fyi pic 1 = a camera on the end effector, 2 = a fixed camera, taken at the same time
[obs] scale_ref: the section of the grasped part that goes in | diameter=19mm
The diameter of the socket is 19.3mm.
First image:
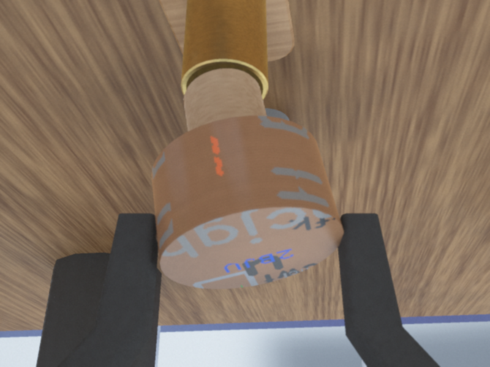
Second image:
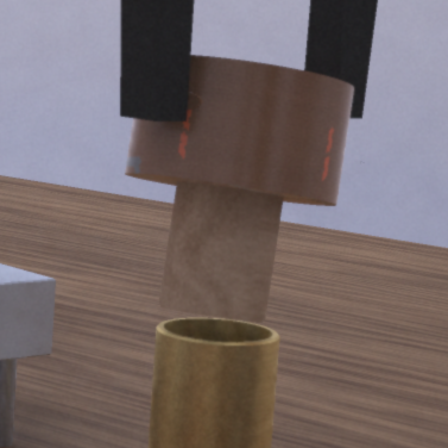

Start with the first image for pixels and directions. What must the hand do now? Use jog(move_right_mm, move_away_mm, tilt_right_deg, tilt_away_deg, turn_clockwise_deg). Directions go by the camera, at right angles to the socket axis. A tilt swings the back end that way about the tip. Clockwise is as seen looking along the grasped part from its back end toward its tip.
jog(0.7, 1.2, -10, 4, 0)
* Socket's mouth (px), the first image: (224, 89)
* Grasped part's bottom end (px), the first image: (221, 94)
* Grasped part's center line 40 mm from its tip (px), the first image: (250, 240)
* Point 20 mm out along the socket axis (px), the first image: (223, 158)
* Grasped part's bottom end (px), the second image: (211, 315)
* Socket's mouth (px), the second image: (217, 329)
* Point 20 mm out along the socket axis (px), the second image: (226, 217)
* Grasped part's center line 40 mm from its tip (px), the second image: (244, 90)
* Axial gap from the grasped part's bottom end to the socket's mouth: 2 mm
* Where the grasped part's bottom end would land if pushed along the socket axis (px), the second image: (210, 328)
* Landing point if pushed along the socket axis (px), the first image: (221, 86)

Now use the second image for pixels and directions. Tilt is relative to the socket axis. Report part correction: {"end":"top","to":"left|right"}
{"end":"top","to":"left"}
